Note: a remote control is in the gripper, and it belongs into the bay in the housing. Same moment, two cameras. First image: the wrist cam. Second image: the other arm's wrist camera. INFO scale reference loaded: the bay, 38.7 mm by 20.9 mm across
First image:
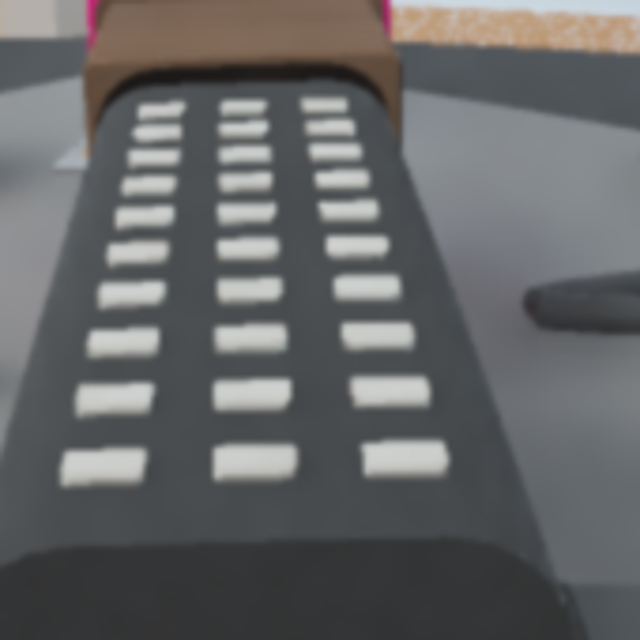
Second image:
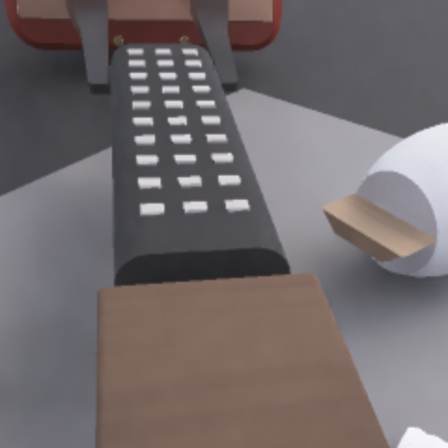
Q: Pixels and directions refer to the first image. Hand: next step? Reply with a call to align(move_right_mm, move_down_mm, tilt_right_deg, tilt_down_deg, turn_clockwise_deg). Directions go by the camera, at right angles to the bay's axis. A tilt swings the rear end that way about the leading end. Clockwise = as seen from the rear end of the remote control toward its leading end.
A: align(0.1, 0.4, 0, 0, 0)
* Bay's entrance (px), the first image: [244, 142]
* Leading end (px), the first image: [245, 158]
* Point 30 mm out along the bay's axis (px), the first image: [247, 196]
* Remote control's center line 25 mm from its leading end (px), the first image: [246, 208]
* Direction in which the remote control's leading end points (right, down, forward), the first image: [0.03, -0.51, 0.86]
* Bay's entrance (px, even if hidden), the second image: [211, 327]
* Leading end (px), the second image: [205, 289]
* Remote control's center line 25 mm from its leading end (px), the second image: [193, 228]
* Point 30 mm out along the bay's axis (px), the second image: [195, 244]
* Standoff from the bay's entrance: 11.7 mm
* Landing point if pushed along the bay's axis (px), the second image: [212, 325]
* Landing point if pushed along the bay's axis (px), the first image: [244, 139]
